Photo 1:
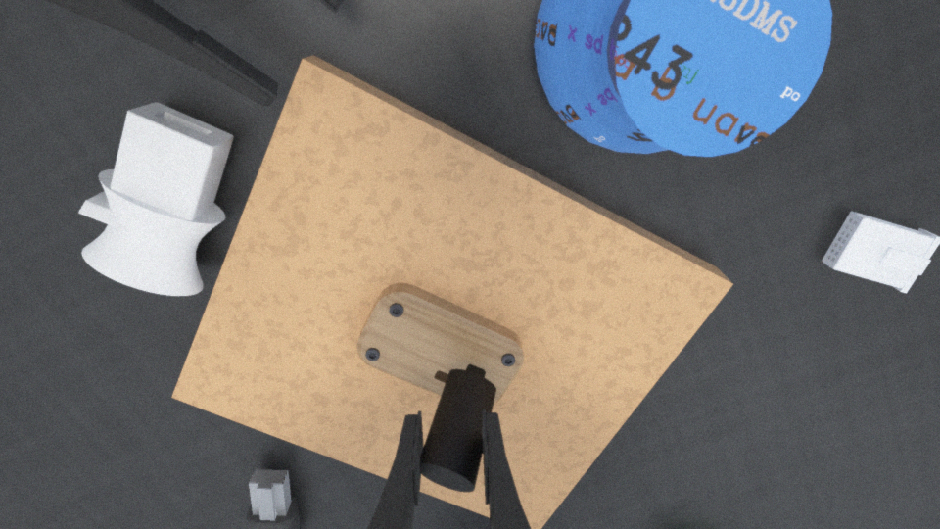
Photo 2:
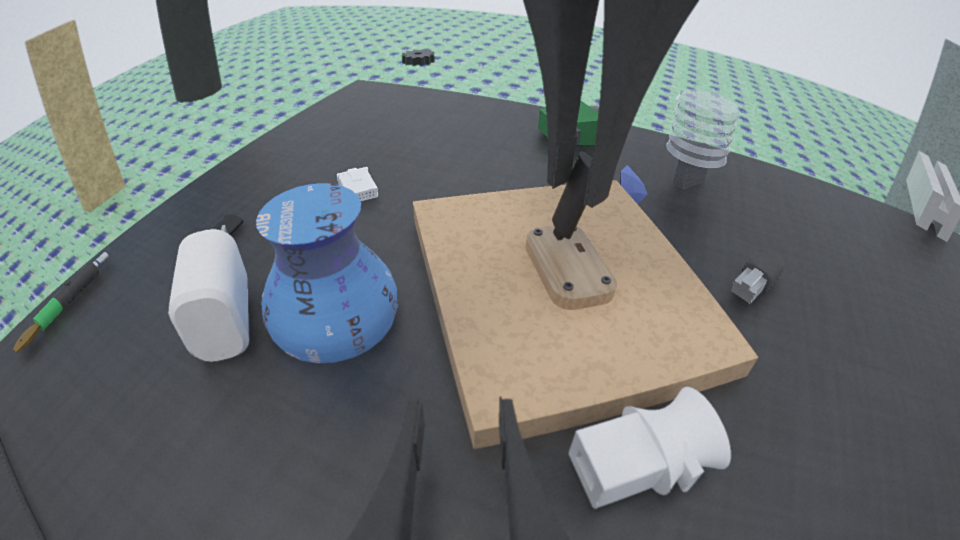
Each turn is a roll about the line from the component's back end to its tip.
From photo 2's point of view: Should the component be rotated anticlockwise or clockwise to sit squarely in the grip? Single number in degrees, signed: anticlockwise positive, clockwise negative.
21
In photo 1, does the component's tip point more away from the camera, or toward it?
Away
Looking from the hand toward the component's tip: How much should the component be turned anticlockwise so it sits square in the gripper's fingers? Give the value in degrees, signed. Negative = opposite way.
21
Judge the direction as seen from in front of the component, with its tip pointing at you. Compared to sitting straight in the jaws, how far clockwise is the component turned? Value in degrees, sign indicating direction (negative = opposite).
-21
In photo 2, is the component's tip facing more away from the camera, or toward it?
Away
